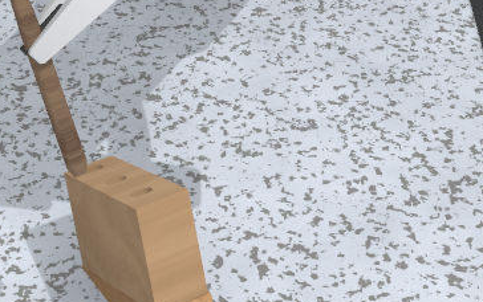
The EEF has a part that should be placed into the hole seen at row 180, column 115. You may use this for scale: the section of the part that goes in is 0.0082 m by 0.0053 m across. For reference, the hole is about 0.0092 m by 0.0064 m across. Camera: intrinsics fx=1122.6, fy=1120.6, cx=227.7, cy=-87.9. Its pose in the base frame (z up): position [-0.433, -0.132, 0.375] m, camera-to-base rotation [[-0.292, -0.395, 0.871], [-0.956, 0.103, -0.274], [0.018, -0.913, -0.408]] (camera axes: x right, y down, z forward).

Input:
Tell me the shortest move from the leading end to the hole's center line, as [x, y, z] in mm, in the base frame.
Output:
[20.4, -15.3, -5.7]

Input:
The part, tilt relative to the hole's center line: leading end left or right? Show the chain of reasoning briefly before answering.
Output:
Leading end at (80, 174)
50 mm back along its center line: (37, 50)
If it were straight, that would be at (54, 47)
The difference has a component of 18.0 px left
At about 2.71 px/mm, that's 18.0 / 2.71 = 6.6 mm
Its tail end leans asin(6.6 / 50) = 8° that way, so its leading end points right
Answer: Right

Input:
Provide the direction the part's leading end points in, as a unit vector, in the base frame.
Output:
[-0.42, -0.22, -0.88]

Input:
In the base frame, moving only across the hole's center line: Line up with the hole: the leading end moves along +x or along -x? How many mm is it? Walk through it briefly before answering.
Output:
Move right ≈ 13.0 mm, along [-0.07, -0.99, 0.13]
Move farther from the camera ≈ 22.7 mm, along [0.94, -0.11, -0.33]
x: 13.0 × -0.07 + 22.7 × 0.94 = 20.4 mm
Answer: +x, 20.4 mm

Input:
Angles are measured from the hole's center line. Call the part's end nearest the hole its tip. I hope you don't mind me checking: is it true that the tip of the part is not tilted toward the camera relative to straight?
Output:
No

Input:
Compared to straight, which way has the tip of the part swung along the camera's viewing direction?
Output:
Toward the camera

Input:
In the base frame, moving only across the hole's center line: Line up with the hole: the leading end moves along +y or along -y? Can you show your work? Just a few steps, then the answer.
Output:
Move right ≈ 13.0 mm, along [-0.07, -0.99, 0.13]
Move farther from the camera ≈ 22.7 mm, along [0.94, -0.11, -0.33]
y: 13.0 × -0.99 + 22.7 × -0.11 = -15.4 mm
Answer: -y

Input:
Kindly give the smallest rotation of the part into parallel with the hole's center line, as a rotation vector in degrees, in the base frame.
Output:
[7, -6, -2]

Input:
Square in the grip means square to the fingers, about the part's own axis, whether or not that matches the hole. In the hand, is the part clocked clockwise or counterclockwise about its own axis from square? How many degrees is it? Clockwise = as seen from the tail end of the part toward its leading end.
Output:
Hard to tell from this view: somewhere between 9 degrees clockwise and 19 degrees counterclockwise. I'd look again from closer, or from another side.

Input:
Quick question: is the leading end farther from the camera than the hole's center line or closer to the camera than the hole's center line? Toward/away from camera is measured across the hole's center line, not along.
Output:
Closer

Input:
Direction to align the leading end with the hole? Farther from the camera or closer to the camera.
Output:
Farther

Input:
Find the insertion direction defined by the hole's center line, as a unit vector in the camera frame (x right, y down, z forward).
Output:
[0.18, 0.98, 0.11]

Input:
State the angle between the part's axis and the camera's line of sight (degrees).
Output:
77 degrees

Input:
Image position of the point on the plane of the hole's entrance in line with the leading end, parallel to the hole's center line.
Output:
(86, 206)
